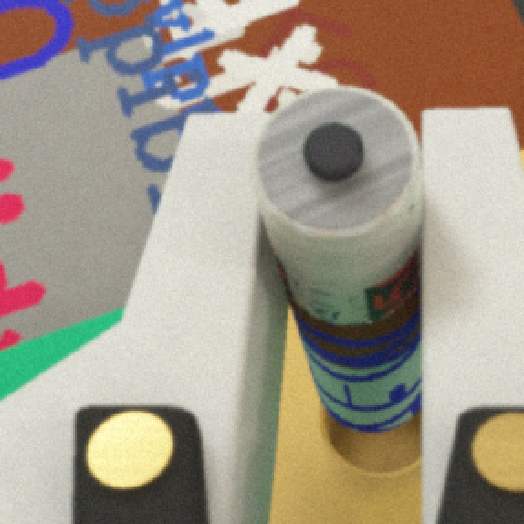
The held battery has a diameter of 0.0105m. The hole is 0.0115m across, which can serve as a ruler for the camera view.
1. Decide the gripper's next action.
It's lined up and straight, so push it straight in.
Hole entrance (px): (381, 413)
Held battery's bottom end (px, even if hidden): (372, 377)
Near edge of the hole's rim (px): (391, 470)
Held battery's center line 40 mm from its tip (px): (339, 185)
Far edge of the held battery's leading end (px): (363, 326)
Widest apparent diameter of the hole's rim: 116 px
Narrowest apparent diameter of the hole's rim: 112 px
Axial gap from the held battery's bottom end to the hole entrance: 11.1 mm
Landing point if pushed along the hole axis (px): (378, 411)
